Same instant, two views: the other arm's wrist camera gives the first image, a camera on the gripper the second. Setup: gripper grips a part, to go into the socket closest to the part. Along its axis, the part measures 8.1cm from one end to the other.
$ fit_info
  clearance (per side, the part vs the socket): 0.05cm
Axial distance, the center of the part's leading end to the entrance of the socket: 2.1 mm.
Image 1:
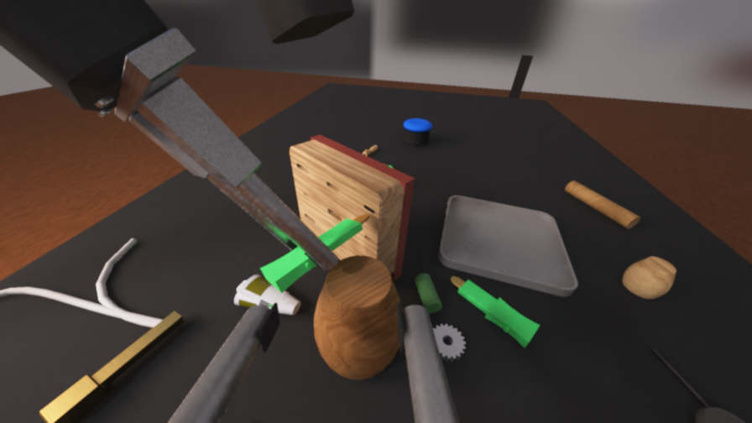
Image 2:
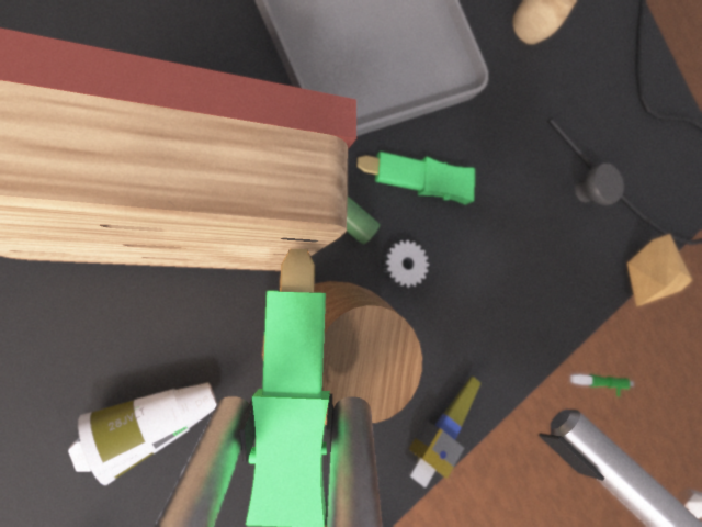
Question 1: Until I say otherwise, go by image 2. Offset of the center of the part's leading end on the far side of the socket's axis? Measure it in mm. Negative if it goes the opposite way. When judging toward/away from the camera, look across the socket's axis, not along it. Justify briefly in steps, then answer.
Image 2: tip at (298,249), socket at (299,239)
Image 1: tip at (367,215), socket at (369,209)
Let g be the gap along the axis, d the offset away from image 2's camera, and s the offset to the right in image 2
s ≈ -0.2 mm
In image 2 it looks 2.8 mm out along the axis: 0.98 g + 0.19 d = 2.8
In image 1 it looks 3.3 mm across the axis (down is positive): 0.81 d + 0.59 s = 3.3
Solving: g = 2.0 mm, d = 4.2 mm
Answer: 4.2
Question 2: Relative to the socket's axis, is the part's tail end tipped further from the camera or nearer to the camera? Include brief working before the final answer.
If it were straight, the part would be seen about 80° from end-on
It's seen about 84° from end-on
Its tail end leans 84 - 80 = 4° further from the camera, so its tip points nearer to the camera
Answer: further
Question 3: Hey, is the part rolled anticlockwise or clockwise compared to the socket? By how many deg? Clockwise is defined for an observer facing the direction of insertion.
anticlockwise, 18 deg
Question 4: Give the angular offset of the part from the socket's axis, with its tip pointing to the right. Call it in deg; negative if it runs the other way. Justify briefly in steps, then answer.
Tip at (298,249)
50 mm back along its center line: (291,411)
If it were straight, that would be at (294,415)
The difference has a component of 2.6 px to the left
At about 3.35 px/mm, that's 2.6 / 3.35 = 0.8 mm
Its tail end leans asin(0.8 / 50) = 1° that way, so its tip points to the right
Answer: 1
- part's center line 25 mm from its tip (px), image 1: (342,231)
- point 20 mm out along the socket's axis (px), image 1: (349,220)
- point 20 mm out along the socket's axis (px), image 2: (297,306)
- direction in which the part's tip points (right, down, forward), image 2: [0.03, -1.00, 0.05]
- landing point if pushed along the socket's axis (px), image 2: (298,242)
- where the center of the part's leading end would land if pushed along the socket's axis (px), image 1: (369,214)
